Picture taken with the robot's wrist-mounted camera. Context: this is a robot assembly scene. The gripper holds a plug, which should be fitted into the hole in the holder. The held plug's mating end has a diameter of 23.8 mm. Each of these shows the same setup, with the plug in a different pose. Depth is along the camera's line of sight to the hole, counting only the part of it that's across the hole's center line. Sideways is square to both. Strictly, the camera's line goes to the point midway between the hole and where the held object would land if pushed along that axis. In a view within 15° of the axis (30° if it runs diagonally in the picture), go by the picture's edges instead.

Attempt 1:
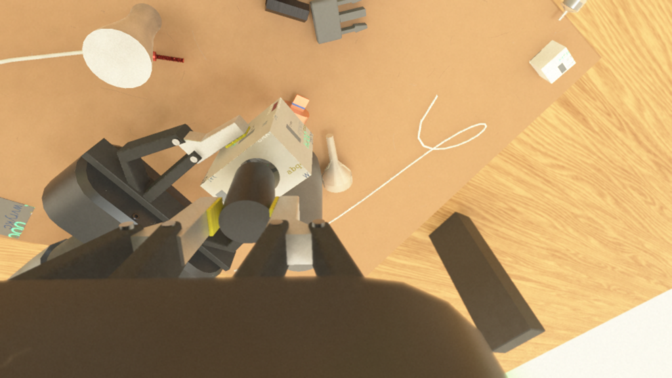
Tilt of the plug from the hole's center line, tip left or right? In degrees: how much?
4 deg left
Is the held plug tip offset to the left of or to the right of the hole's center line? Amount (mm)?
1.7 mm left
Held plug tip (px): (254, 179)
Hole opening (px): (258, 176)
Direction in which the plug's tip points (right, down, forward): [-0.10, -0.55, 0.83]

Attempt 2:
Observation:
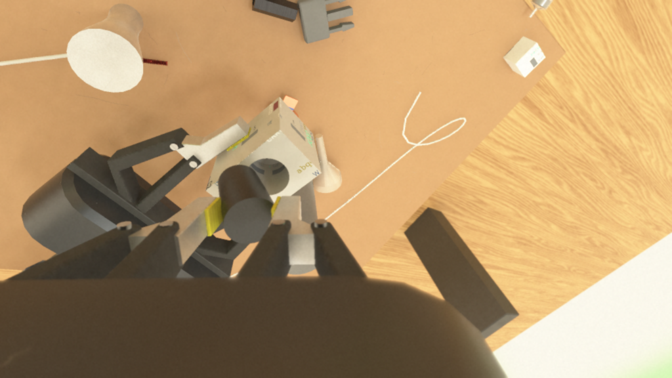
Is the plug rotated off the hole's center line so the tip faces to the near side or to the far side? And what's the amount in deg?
5 deg to the far side
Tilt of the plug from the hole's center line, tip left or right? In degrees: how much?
14 deg left
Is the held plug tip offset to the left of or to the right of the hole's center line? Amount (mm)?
15.2 mm left
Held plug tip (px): (238, 182)
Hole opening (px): (267, 177)
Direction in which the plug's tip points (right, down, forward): [-0.39, -0.48, 0.79]

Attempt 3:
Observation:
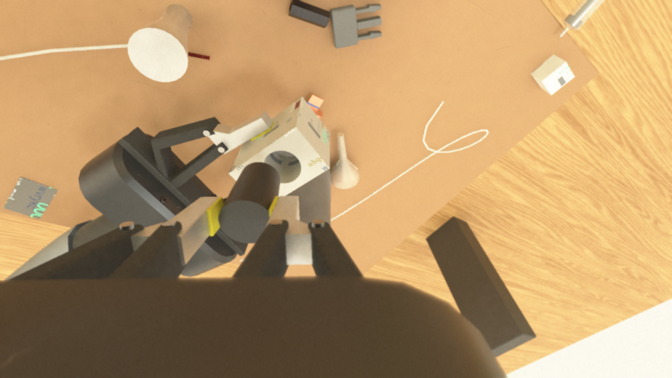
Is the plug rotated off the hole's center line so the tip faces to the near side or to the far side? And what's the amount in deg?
0 deg
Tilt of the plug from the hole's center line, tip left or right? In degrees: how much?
0 deg
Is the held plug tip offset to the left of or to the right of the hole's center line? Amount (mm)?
10.3 mm left
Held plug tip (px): (260, 179)
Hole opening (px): (282, 167)
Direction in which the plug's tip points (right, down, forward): [-0.01, -0.55, 0.84]
